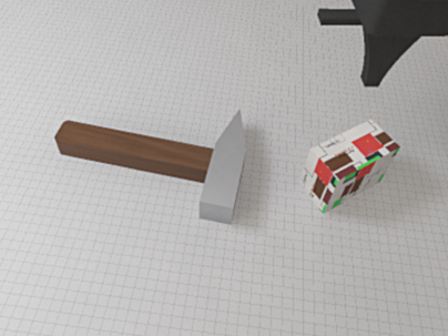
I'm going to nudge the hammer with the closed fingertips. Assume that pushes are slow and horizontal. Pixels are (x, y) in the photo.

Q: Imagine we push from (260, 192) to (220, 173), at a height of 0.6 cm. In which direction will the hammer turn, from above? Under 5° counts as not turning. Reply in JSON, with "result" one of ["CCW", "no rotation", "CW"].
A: {"result": "no rotation"}
